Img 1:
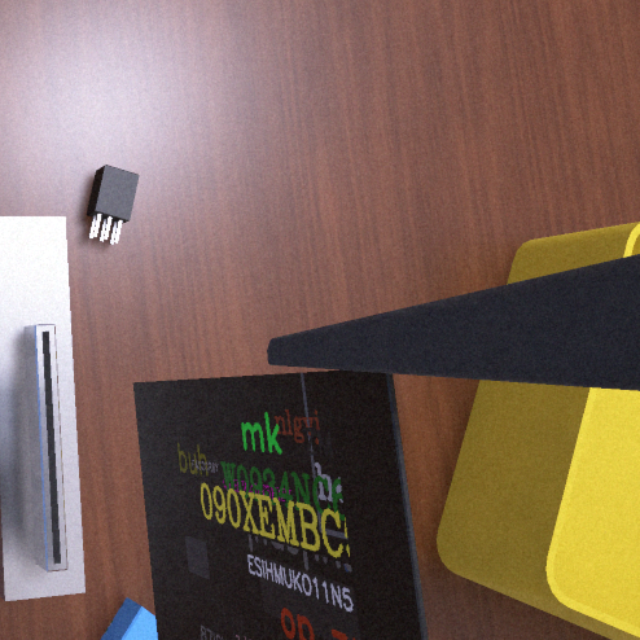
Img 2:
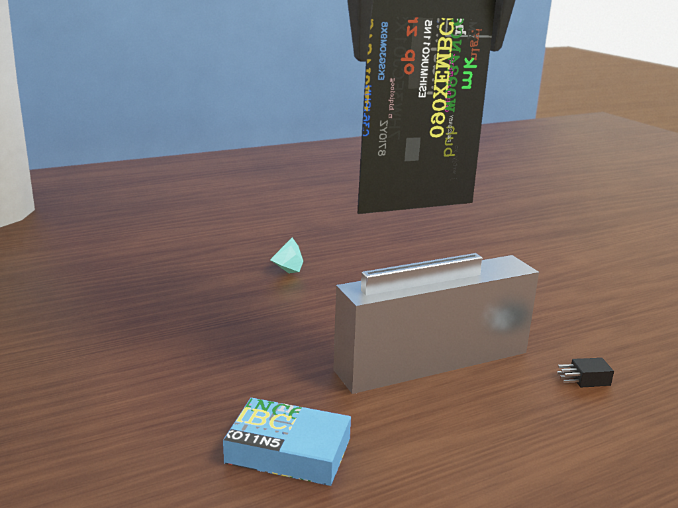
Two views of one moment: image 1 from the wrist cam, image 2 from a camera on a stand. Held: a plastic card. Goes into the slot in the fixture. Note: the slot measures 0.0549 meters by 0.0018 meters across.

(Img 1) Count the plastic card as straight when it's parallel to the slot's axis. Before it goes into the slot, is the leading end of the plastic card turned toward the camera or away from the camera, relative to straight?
away
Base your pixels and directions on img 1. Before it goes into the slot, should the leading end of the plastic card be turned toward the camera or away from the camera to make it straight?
toward
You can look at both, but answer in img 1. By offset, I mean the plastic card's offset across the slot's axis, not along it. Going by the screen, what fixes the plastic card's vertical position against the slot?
Bring it higher
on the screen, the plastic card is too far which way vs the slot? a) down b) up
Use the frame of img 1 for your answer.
a
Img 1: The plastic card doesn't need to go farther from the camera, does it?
No, it doesn't.
